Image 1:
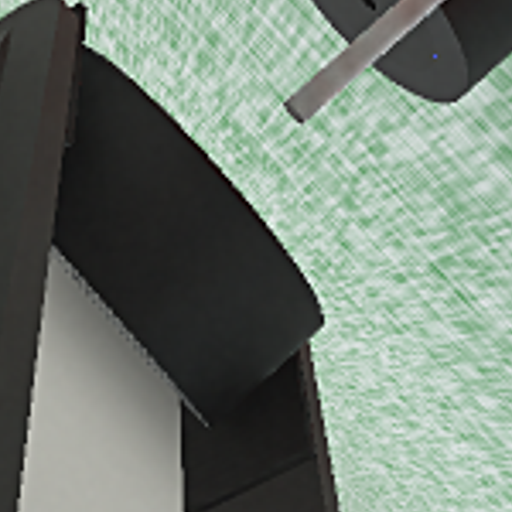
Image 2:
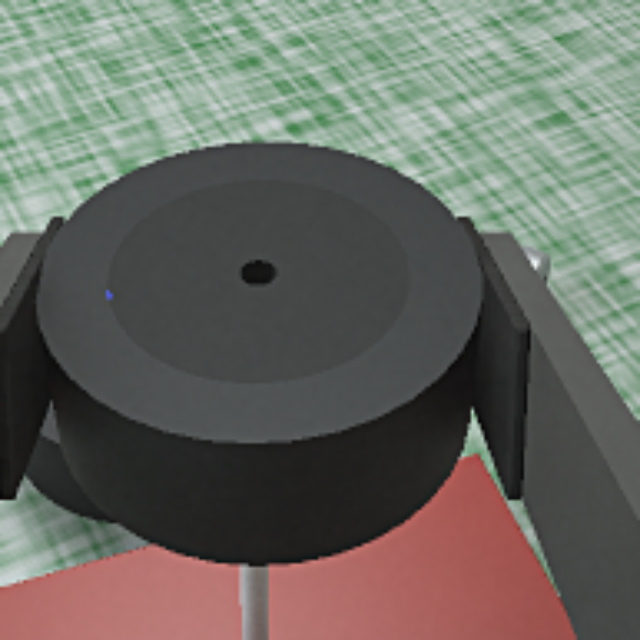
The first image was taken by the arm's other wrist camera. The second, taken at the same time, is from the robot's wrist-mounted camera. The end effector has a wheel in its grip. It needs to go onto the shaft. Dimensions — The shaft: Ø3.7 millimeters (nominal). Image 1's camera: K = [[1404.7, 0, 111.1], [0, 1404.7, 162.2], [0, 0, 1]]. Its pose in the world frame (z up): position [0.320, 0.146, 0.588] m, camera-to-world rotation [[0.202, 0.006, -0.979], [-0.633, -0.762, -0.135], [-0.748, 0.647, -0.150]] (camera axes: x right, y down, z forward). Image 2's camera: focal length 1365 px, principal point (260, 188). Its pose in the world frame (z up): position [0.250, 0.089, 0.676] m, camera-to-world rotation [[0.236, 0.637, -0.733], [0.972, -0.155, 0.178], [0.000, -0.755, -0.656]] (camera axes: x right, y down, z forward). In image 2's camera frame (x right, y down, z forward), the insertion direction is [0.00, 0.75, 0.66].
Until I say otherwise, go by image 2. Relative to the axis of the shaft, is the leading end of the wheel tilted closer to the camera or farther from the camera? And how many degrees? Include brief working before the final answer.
If it were straight, the wheel would be seen about 40° from end-on
It's seen about 43° from end-on
Its tail end leans 43 - 40 = 3° farther from the camera, so its leading end points closer to the camera
So: closer, 3 degrees

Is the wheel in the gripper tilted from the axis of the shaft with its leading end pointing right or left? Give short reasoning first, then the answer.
Leading end at (263, 398)
10 mm back along its center line: (260, 335)
If it were straight, that would be at (263, 338)
The difference has a component of 2.6 px left
At about 9.09 px/mm, that's 2.6 / 9.09 = 0.3 mm
Its tail end leans asin(0.3 / 10) = 2° that way, so its leading end points right
So: right
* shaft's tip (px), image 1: (293, 113)
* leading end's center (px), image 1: (197, 183)
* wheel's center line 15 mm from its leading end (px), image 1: (107, 262)
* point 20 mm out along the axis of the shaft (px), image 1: (176, 216)
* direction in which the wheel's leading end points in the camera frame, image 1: [0.75, -0.66, 0.09]
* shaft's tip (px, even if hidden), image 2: (254, 487)
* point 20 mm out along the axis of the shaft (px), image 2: (254, 377)
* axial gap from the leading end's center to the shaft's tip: 15.1 mm
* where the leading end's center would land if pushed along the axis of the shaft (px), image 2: (263, 480)
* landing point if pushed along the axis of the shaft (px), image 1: (285, 105)
